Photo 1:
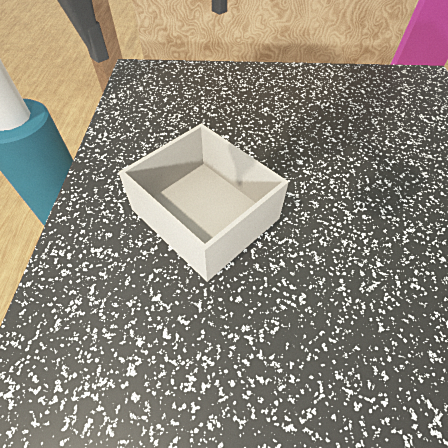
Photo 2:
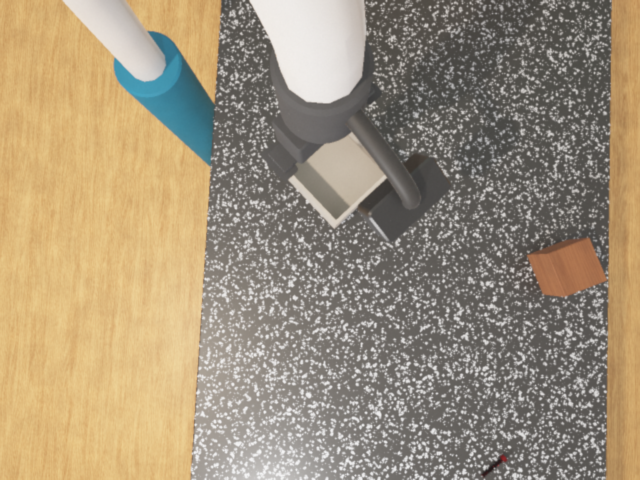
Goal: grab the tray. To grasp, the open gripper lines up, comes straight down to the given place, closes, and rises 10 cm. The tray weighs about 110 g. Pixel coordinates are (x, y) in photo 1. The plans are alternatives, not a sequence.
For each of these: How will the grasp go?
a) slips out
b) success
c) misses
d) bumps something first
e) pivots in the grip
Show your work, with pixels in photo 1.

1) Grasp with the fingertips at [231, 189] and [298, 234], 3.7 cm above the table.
Way in: clear.
The fingers overlap it by 1.9 cm from their tips.
Width at the pads: 0.3 cm
Once gripped, the pads press on it head-on.
Weight: about 110 g
Center of mass: [204, 201], 6.0 cm horizontally from the middle of where it's gripped
The pads can hold that.
Answer: b

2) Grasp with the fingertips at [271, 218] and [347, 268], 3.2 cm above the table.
Way in: a finger hits the tray at [271, 195].
Answer: d
